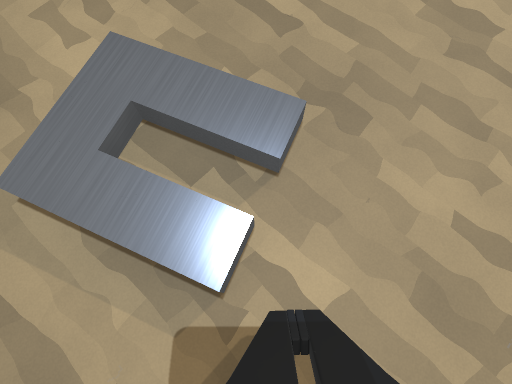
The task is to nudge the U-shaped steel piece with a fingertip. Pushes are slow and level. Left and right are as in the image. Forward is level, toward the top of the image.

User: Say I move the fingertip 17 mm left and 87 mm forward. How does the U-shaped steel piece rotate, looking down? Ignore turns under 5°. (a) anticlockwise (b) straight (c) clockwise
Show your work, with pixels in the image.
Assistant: The push goes from (294, 316) to (245, 95).
In the image, it goes mostly up.
The center of mass is at (153, 146).
The push's line passes right of the center of mass.
Pushing up, right of the center of mass, turns it counterclockwise.
Answer: a

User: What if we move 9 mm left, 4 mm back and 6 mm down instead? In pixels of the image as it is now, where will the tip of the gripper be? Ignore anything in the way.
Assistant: (267, 328)

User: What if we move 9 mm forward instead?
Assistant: (293, 289)

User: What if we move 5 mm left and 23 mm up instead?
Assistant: (282, 319)

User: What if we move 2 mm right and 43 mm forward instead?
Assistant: (293, 192)
